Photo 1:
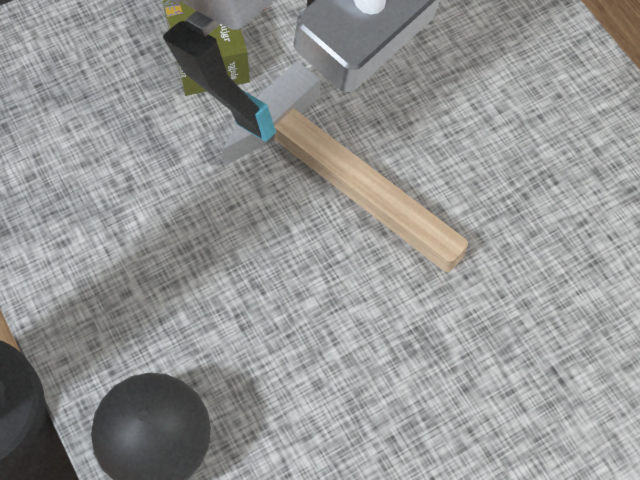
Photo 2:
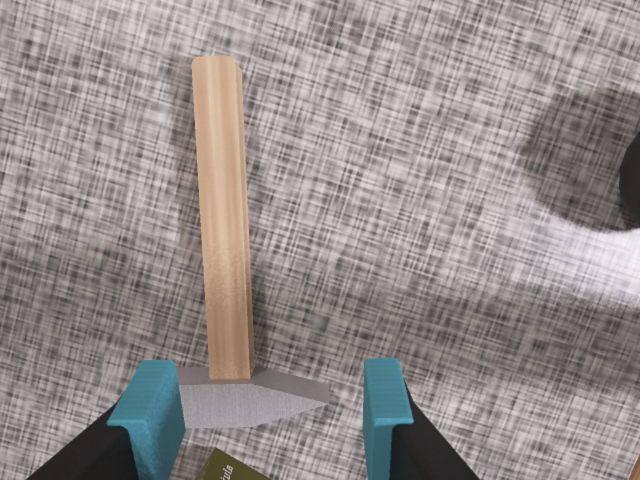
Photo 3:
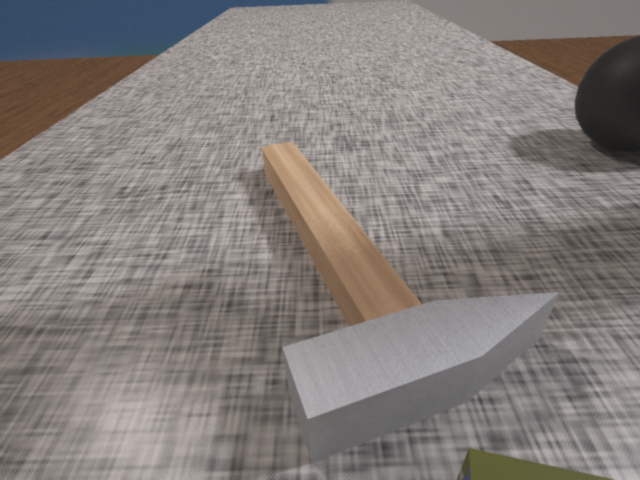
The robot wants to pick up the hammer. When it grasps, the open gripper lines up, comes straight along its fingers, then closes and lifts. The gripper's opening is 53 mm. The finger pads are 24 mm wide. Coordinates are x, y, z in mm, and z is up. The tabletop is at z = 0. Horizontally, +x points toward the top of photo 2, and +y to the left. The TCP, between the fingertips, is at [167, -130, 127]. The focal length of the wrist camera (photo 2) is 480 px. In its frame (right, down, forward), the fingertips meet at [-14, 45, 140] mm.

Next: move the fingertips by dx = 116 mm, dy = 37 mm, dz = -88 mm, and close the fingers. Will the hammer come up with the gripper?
No.

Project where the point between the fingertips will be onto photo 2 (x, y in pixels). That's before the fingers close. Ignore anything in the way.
[207, 57]

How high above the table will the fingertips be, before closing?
38 mm

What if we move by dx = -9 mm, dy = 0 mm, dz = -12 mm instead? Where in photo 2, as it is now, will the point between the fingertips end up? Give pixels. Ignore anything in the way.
[276, 404]

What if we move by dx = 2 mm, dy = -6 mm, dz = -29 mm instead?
[298, 352]

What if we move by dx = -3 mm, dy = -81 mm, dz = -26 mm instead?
[515, 370]

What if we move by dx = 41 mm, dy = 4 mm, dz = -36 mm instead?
[269, 241]

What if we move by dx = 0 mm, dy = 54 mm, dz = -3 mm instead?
[92, 391]

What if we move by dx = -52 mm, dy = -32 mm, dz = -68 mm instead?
[362, 437]

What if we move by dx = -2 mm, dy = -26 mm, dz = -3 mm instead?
[360, 397]

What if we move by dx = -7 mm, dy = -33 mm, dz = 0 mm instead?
[385, 419]
